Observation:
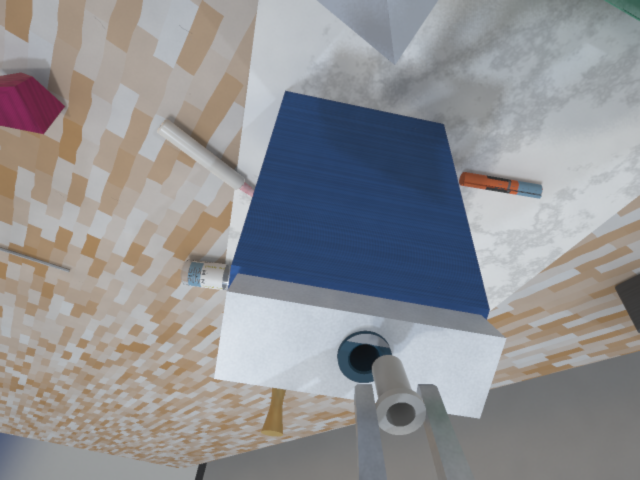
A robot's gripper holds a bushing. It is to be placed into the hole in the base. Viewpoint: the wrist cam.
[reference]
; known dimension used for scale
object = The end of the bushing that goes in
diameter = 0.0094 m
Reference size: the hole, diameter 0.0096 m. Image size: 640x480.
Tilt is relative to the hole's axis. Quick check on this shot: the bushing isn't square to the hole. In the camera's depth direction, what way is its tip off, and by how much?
Toward the camera, 3°
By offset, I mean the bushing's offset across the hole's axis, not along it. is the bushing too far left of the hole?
no
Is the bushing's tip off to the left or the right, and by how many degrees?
The right, 3°
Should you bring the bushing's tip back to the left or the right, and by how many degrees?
The left, 3°
